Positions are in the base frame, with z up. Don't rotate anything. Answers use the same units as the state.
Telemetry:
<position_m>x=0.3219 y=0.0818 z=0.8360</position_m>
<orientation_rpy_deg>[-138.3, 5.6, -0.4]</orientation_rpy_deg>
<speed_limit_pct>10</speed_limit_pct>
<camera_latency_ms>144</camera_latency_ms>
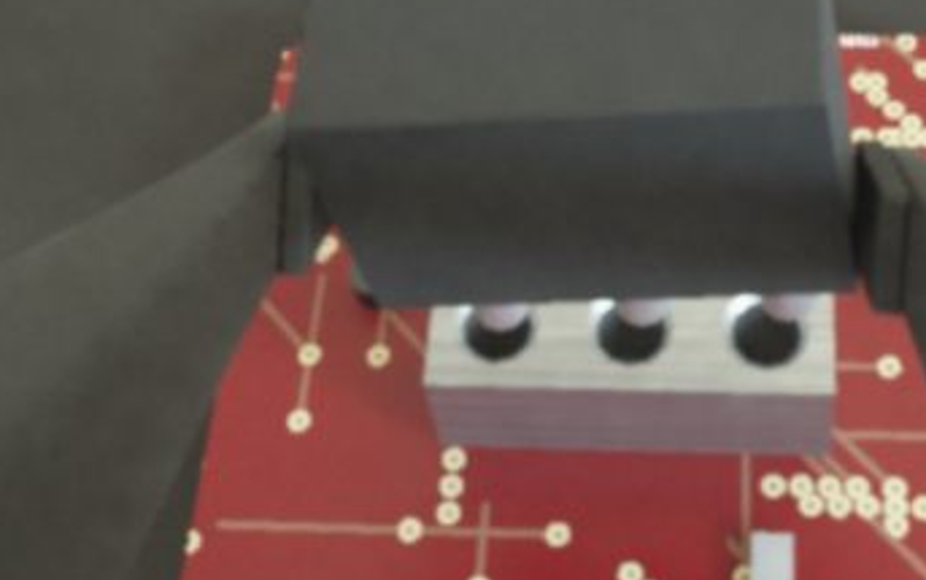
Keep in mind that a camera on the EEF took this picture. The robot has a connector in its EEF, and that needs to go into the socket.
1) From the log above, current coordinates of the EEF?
x=0.3219 y=0.0818 z=0.8360
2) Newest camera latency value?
144 ms
